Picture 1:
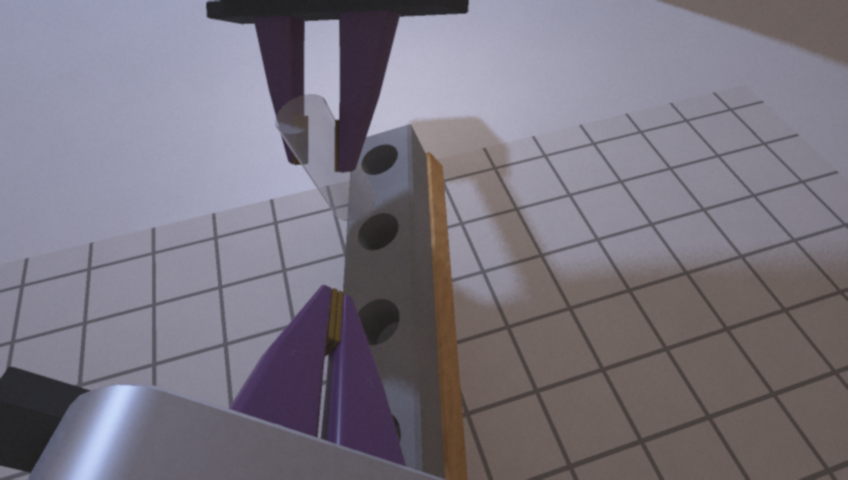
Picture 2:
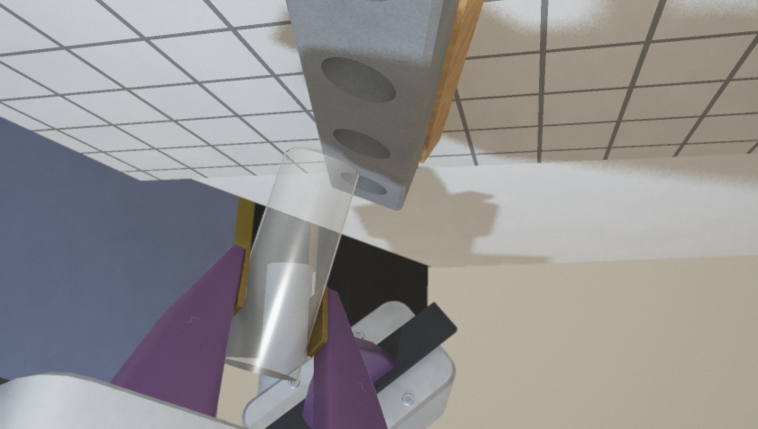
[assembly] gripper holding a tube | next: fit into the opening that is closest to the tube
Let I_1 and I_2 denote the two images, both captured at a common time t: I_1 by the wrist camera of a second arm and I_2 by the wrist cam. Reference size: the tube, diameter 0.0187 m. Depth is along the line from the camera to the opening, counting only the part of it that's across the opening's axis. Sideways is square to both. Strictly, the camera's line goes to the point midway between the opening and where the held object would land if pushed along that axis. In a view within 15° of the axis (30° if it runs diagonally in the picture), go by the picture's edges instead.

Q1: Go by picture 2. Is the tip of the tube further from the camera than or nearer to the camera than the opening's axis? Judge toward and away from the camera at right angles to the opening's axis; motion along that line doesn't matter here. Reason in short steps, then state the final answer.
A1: Picture 2: tip at (322, 161), opening at (358, 81)
Picture 1: tip at (354, 203), opening at (378, 231)
Let g be the gap along the axis, d the offset away from picture 2's camera, and s the offset to the right in picture 2
s ≈ -0.3 mm
In picture 2 it looks 20.9 mm out along the axis: 0.91 g + 0.41 d = 20.9
In picture 1 it looks 14.8 mm out along the axis: 0.68 g - 0.55 d - 0.48 s = 14.8
Solving: g = 22.5 mm, d = 1.1 mm
So: further
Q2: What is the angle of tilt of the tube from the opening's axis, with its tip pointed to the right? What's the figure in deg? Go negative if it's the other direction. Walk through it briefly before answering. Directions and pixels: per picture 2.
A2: Tip at (322, 161)
50 mm back along its center line: (256, 368)
If it were straight, that would be at (237, 362)
The difference has a component of 20.1 px to the right
At about 4.56 px/mm, that's 20.1 / 4.56 = 4.4 mm
Its rear end leans asin(4.4 / 50) = 5° that way, so its tip points to the left
So: -5
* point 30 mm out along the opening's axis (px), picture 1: (347, 190)
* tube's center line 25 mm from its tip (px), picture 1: (330, 163)
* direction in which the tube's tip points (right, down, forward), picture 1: [0.25, 0.54, 0.80]
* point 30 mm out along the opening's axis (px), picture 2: (312, 189)
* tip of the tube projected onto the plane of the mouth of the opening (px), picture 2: (356, 82)
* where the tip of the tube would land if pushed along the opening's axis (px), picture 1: (376, 233)
